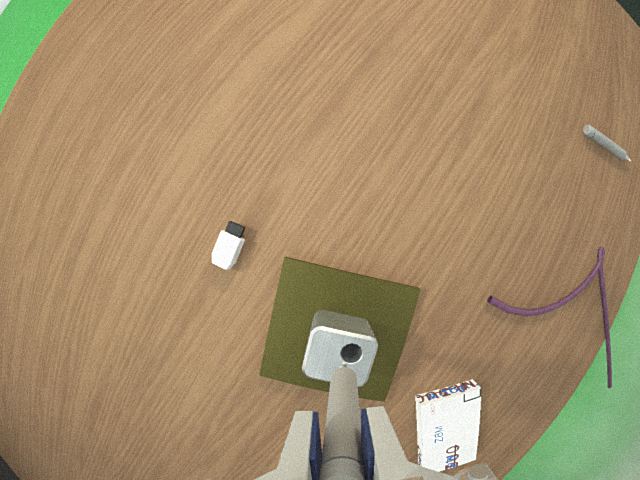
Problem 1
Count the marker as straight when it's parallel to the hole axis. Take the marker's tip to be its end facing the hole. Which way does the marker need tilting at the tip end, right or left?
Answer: Left
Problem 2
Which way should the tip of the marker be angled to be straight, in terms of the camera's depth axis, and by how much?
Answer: Toward the camera, 2°
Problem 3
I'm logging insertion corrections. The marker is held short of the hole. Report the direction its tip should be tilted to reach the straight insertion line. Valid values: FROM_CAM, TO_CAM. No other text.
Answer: TO_CAM
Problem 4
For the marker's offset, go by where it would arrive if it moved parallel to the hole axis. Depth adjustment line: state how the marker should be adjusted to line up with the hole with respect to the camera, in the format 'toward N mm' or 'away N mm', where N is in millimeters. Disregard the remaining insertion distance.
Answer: away 2 mm
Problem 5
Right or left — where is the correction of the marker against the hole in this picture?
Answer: Right
